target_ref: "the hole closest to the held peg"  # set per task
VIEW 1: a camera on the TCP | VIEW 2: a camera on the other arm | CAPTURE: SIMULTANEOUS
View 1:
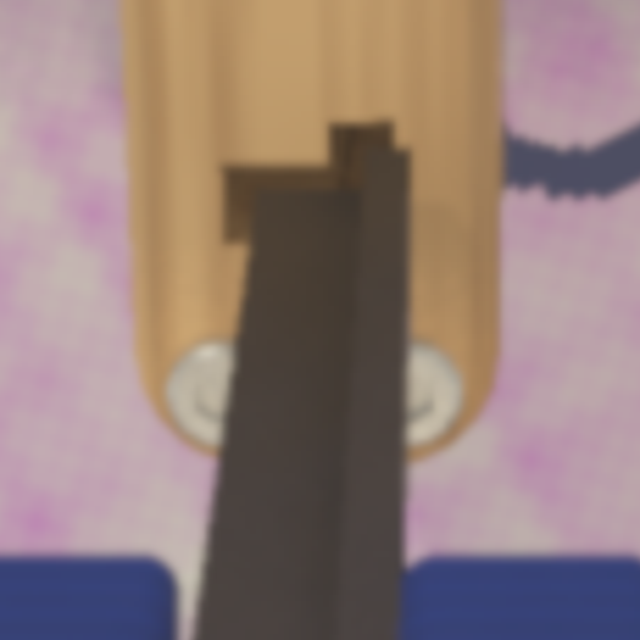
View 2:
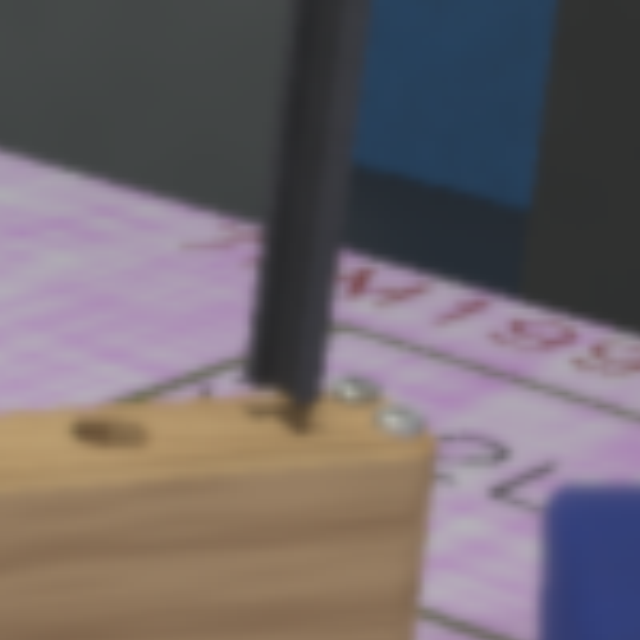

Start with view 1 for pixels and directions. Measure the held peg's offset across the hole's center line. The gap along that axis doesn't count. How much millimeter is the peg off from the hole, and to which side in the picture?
1.4 mm to the right
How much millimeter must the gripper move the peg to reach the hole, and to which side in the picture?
1.4 mm to the left
